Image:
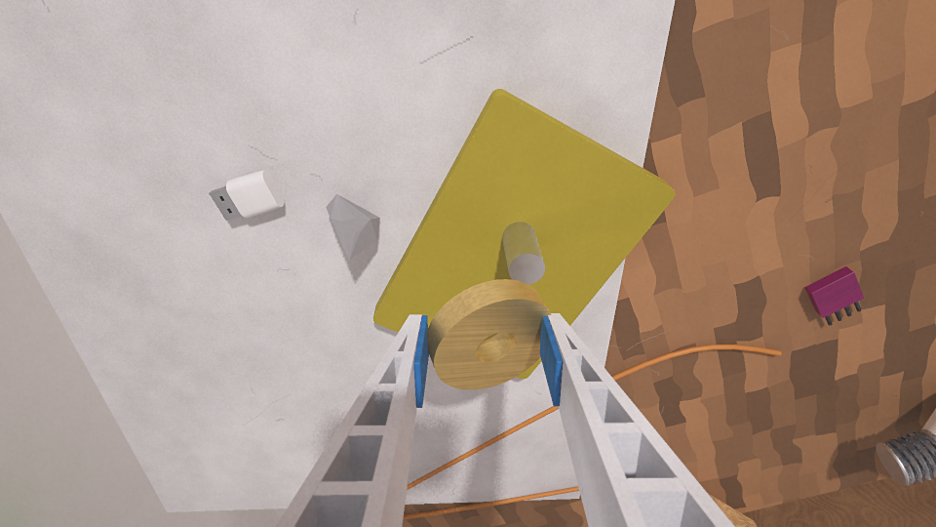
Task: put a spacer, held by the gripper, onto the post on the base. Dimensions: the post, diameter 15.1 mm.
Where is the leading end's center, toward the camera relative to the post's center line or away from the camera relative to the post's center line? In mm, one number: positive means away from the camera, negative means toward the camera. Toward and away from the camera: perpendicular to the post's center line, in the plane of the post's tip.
6.6

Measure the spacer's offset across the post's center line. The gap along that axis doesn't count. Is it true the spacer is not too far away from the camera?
No

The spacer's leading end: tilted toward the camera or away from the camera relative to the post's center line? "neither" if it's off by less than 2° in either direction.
Toward

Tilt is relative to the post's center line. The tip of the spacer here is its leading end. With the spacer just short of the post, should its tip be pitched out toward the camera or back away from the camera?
Back away from the camera

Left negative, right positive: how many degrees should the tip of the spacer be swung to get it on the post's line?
16°

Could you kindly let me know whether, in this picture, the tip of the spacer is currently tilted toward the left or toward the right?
The tip is tilted toward the left.
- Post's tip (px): (526, 269)
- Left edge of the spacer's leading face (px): (427, 349)
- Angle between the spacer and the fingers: 26°
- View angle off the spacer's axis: 51°
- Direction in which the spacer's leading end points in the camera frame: [-0.33, -0.61, 0.72]
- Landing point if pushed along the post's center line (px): (481, 290)
